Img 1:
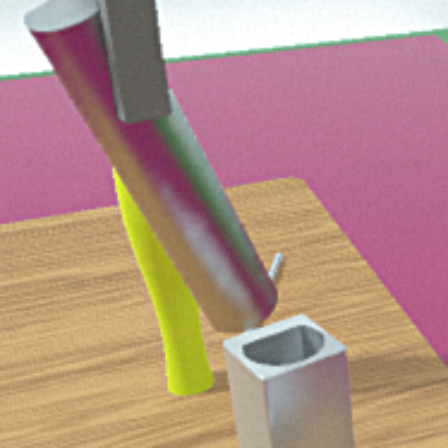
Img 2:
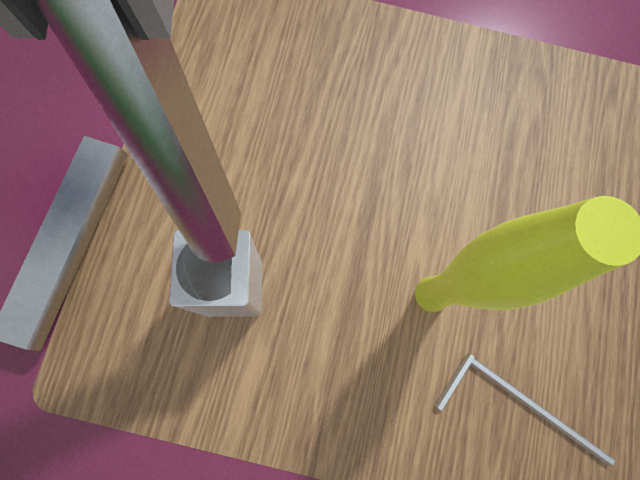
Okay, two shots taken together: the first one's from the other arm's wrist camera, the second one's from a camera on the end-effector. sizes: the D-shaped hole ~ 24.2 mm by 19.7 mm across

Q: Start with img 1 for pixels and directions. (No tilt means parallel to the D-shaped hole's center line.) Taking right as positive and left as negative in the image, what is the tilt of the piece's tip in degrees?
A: 16°
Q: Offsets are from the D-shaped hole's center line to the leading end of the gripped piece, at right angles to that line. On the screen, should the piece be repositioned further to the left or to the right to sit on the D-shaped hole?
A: It should be repositioned further to the right.
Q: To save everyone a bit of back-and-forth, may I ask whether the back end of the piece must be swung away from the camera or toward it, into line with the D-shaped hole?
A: Away
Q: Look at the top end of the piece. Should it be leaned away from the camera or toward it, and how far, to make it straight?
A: Away from the camera, 17 degrees
